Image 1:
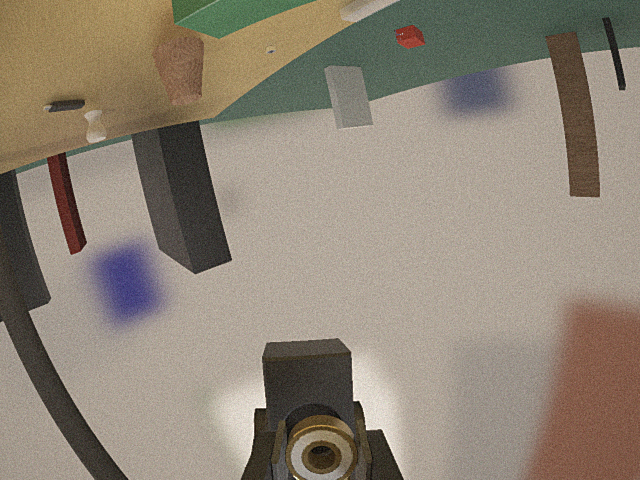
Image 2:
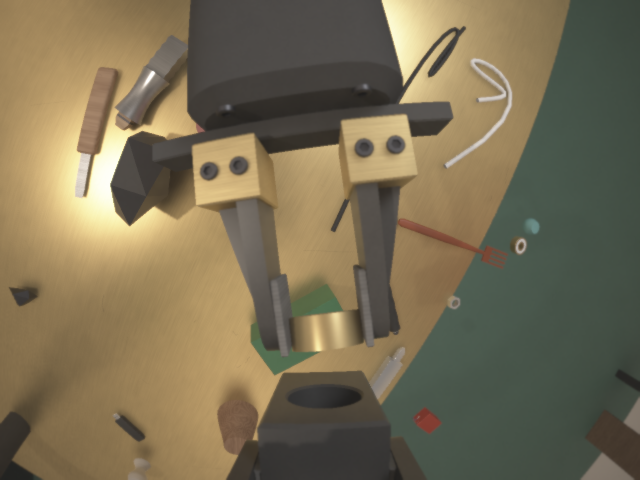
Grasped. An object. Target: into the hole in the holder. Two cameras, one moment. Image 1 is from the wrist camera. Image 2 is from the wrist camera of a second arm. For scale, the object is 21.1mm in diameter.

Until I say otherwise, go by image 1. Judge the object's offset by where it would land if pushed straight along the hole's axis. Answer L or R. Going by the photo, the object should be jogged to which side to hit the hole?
L
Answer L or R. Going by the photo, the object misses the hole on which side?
R
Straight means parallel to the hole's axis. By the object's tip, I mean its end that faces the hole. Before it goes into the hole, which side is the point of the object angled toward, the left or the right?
It's angled toward the right.
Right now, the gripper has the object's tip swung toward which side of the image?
Right
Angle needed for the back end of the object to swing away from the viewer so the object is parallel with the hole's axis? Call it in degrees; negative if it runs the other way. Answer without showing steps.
6.2
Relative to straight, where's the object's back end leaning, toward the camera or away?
It's leaning toward the camera.
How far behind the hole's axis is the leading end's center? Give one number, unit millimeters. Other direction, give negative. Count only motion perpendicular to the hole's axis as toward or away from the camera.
-2
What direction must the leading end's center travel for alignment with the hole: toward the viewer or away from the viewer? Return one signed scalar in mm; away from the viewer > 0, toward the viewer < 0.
2
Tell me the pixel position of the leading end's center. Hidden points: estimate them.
(321, 445)
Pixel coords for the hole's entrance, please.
(313, 431)
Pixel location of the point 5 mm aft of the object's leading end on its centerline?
(321, 451)
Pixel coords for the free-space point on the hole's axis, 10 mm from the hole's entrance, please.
(315, 443)
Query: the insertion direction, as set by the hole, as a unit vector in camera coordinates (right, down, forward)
[-0.10, 0.13, 0.99]
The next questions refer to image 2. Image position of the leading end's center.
(328, 346)
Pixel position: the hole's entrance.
(324, 395)
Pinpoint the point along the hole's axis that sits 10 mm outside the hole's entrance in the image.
(323, 362)
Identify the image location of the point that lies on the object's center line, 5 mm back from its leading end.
(326, 329)
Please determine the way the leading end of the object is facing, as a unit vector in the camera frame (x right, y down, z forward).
[0.12, 0.96, -0.24]
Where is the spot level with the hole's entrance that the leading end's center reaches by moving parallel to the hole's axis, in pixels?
(329, 393)
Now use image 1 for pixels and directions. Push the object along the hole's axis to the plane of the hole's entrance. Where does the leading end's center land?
(316, 426)
